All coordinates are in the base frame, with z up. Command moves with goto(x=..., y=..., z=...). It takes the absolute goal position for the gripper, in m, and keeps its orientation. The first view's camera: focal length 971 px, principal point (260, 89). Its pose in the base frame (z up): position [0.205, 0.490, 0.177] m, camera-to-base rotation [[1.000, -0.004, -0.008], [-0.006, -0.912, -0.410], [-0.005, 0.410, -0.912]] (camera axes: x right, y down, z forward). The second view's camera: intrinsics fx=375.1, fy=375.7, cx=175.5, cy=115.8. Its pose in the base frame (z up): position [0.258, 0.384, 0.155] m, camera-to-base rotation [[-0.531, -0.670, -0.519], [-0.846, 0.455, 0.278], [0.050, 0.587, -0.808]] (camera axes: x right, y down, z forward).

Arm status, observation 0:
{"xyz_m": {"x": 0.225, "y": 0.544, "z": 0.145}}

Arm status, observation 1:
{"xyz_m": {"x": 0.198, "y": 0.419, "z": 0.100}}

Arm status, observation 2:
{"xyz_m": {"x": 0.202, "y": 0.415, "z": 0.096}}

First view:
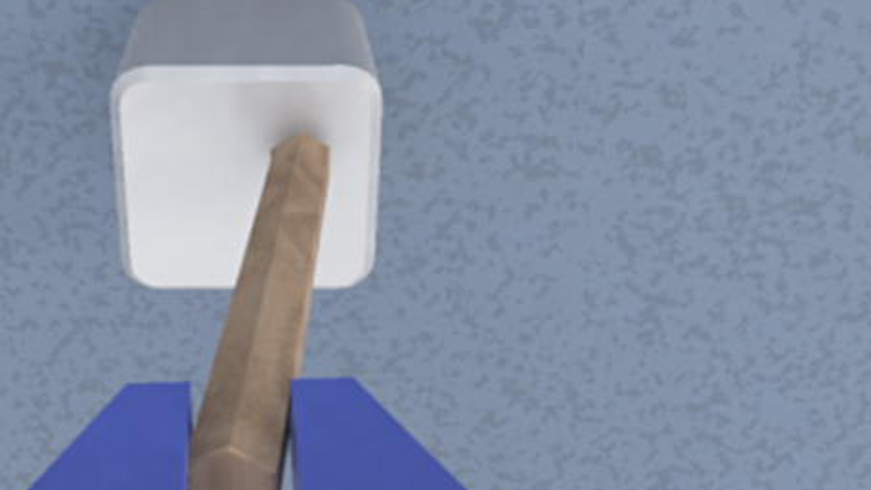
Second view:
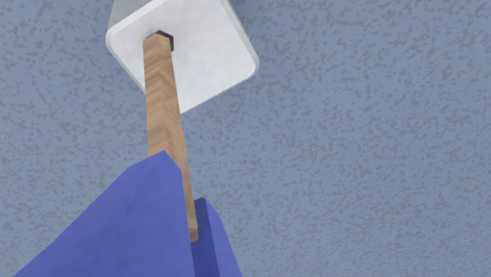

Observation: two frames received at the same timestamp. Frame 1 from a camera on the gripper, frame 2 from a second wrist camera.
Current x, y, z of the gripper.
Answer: {"x": 0.202, "y": 0.415, "z": 0.096}
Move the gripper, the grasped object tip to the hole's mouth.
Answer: goto(x=0.201, y=0.414, z=0.095)
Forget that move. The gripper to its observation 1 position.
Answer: goto(x=0.198, y=0.419, z=0.100)
